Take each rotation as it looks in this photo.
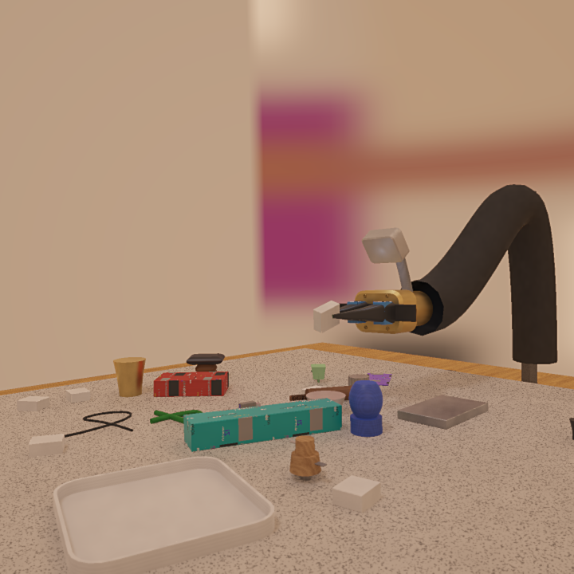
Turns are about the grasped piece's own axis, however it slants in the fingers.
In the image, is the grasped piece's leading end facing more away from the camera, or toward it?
toward
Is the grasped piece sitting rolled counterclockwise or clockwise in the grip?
clockwise
